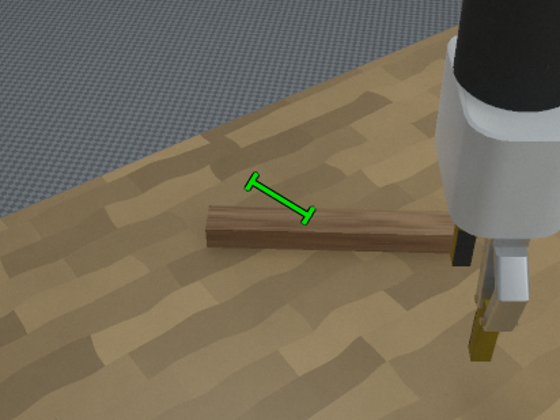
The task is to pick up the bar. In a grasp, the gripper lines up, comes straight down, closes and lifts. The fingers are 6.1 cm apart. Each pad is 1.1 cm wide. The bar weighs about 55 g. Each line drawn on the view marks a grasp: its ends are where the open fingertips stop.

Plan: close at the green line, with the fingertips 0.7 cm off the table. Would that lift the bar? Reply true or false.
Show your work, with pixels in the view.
Open fingertips: [251, 181] and [308, 215]
Way in: a finger hits the bar at [304, 208].
Answer: false
